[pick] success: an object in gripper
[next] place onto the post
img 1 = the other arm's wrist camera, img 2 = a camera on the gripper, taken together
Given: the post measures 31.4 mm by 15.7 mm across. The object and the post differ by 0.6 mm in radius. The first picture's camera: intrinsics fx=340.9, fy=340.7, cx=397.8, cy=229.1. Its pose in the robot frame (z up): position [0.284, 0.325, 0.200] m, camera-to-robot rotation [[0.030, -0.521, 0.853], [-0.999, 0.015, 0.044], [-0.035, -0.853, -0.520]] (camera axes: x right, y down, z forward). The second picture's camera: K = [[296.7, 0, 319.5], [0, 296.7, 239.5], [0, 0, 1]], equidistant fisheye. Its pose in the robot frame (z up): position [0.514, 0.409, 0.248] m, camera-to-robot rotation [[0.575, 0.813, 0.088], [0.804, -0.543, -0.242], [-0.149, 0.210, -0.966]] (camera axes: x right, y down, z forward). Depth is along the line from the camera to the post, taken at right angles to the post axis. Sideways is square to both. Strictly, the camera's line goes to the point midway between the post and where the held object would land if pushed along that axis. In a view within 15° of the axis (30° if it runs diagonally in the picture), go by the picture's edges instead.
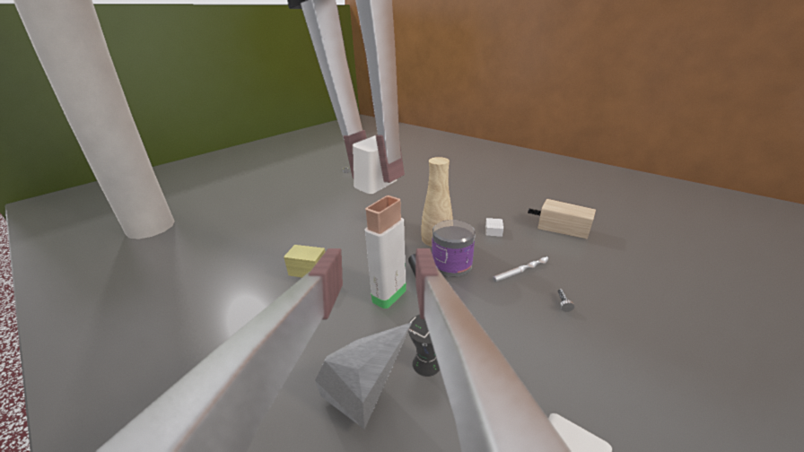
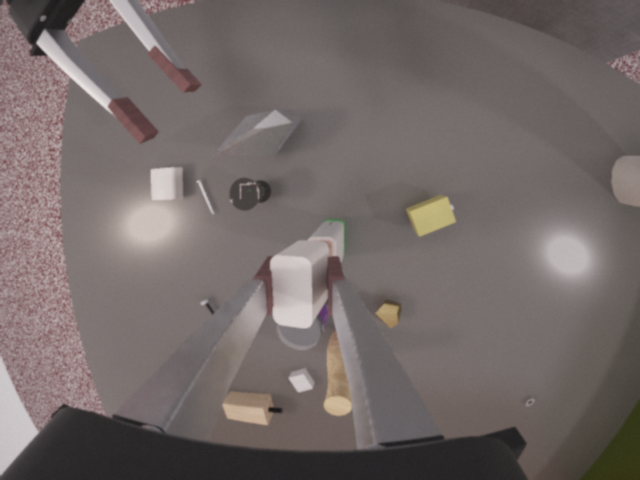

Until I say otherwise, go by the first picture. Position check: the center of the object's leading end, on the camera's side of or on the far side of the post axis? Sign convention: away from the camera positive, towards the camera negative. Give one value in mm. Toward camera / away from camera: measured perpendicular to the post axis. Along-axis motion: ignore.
-4.9

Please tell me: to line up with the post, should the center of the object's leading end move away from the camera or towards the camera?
Away

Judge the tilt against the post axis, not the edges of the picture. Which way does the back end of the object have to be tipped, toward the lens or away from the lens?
Away from the lens

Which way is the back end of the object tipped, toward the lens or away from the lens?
Toward the lens

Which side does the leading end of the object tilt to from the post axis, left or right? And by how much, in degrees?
Left, 5°

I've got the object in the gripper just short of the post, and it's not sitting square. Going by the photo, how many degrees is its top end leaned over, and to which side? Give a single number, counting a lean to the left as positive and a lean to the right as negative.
-5°
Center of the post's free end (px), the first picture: (383, 204)
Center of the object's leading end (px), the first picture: (376, 183)
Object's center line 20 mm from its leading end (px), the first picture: (376, 160)
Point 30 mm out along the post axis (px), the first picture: (381, 171)
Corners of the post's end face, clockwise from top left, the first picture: (364, 208), (387, 195), (401, 199), (378, 213)
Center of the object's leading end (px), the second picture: (311, 271)
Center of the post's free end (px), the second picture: (317, 270)
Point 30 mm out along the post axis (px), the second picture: (308, 287)
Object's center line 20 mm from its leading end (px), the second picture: (300, 282)
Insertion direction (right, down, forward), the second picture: [0.15, -0.21, 0.97]
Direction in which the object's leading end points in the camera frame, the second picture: [0.26, -0.20, 0.95]
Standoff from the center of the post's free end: 22.1 mm
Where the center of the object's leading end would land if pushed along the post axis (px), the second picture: (317, 260)
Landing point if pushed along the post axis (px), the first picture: (377, 207)
